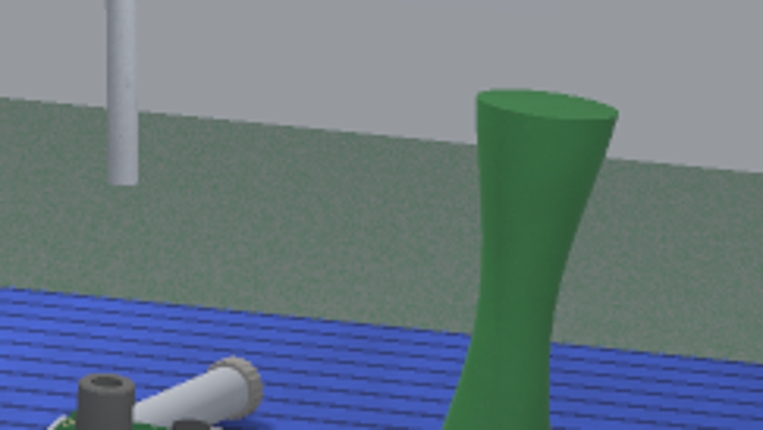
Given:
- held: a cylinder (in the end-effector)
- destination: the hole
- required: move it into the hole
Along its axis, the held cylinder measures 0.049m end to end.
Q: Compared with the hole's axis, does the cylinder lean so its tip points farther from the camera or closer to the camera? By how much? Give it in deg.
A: 4° closer

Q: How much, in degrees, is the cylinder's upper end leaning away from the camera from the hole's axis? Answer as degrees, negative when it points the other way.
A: +4

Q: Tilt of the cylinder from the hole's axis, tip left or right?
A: Right

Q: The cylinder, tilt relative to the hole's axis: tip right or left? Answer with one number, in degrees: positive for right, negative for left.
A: +5

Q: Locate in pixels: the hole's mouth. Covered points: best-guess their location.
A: (107, 382)

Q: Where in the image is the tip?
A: (123, 182)

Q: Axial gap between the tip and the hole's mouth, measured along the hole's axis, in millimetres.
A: 37.6 mm

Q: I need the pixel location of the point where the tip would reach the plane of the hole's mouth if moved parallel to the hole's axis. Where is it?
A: (108, 383)
